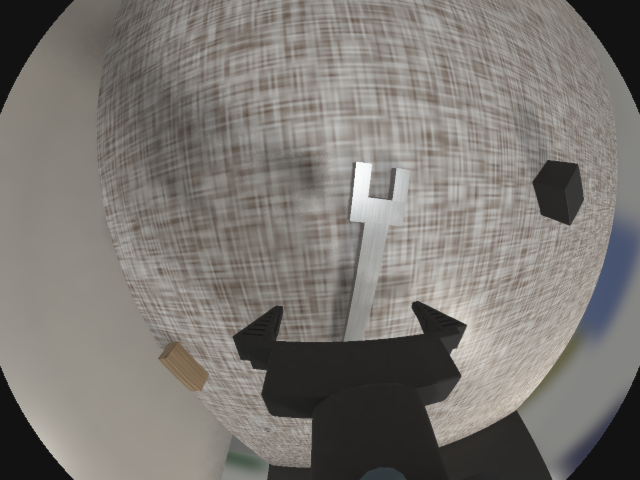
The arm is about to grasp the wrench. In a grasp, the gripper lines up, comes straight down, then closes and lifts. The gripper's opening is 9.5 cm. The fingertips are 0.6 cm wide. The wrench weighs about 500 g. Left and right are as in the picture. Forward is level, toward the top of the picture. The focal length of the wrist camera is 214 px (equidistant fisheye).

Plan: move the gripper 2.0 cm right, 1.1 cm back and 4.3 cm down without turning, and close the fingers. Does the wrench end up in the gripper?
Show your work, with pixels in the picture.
Open fingertips: (313, 291) and (412, 287)
Their height above the table: 0.8 cm
Way in: clear.
The fingers overlap it by 0.4 cm from their tips.
Width at the pads: 2.0 cm
Once gripped, the pads press on it about 5° from head-on.
Weight: about 500 g
Center of mass: (363, 288), 0.1 cm horizontally from the middle of where it's gripped
The pads can hold that.
Answer: Yes.

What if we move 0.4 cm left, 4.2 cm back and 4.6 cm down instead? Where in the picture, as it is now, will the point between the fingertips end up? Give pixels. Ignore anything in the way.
(337, 314)

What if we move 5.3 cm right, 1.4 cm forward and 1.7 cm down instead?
(414, 278)
